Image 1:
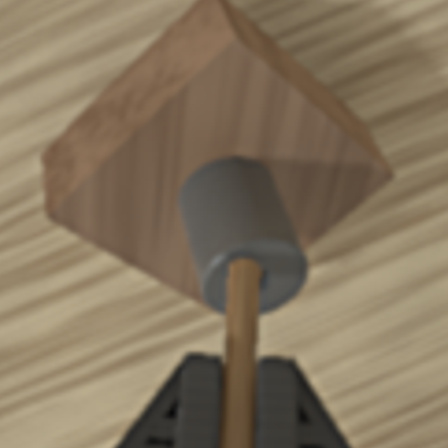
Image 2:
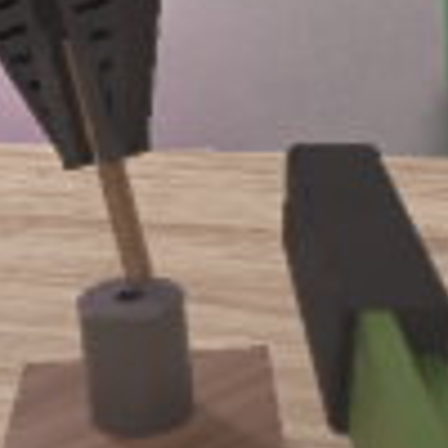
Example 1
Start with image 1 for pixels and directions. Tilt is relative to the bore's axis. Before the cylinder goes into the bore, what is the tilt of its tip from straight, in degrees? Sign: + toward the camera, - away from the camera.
-6°
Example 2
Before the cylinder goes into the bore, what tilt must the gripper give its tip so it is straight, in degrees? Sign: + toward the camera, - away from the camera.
+6°
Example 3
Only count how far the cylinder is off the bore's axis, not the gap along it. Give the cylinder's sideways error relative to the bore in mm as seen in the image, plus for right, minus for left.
-1.0 mm
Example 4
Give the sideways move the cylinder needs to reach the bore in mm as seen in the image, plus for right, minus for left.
+1.0 mm
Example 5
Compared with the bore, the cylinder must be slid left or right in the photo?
Right
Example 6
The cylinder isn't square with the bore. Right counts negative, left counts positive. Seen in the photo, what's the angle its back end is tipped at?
14°
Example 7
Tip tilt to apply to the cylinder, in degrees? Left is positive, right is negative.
+14°
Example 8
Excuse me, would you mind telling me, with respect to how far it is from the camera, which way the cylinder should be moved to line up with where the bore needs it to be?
Farther from the camera
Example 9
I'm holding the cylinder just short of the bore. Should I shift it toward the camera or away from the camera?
I should shift it away from the camera.
